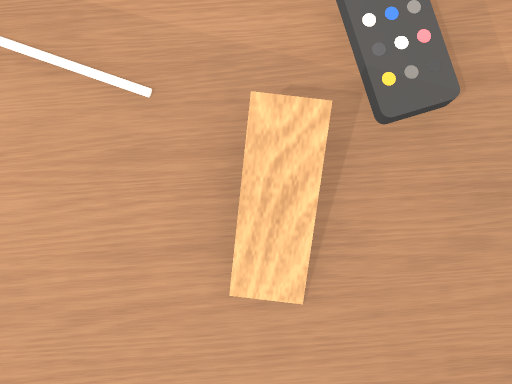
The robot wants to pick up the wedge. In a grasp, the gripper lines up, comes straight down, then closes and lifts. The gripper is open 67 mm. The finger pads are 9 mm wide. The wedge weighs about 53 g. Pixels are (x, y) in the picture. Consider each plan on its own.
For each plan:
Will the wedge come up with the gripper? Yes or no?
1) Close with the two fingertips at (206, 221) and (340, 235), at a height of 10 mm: Yes
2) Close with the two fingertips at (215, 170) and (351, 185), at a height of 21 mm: Yes
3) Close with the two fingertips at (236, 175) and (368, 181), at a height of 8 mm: Yes
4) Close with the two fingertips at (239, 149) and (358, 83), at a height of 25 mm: No
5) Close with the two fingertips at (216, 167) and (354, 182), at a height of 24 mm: Yes
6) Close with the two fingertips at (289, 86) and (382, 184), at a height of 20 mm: No
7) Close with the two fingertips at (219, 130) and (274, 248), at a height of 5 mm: No
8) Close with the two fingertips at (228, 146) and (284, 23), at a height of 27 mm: No
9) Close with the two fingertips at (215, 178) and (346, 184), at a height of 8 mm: Yes
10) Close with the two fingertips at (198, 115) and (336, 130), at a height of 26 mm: Yes
